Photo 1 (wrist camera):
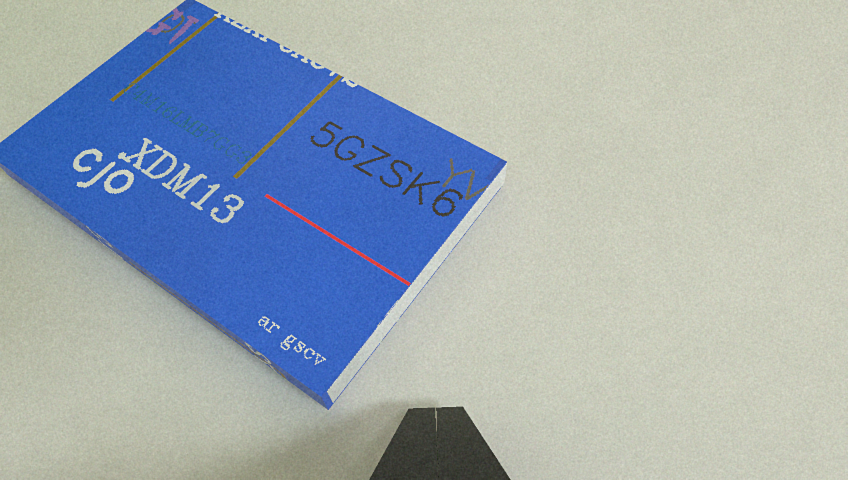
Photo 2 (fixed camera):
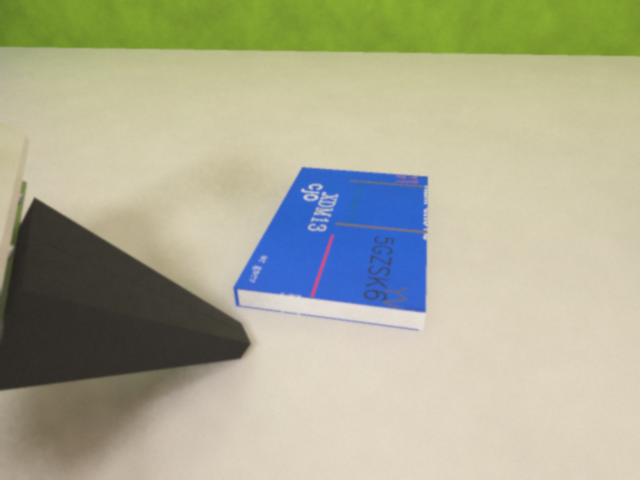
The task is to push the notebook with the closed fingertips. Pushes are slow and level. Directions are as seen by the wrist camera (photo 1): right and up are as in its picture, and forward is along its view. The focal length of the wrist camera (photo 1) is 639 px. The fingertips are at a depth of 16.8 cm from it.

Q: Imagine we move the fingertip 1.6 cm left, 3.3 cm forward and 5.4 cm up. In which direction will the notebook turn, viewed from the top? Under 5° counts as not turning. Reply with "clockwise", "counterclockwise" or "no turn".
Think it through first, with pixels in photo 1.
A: The push goes from [436, 418] to [382, 217].
In photo 1, it goes mostly up.
The center of mass is at [247, 168].
The push's line passes right of the center of mass.
Pushing up, right of the center of mass, turns it counterclockwise.
Answer: counterclockwise
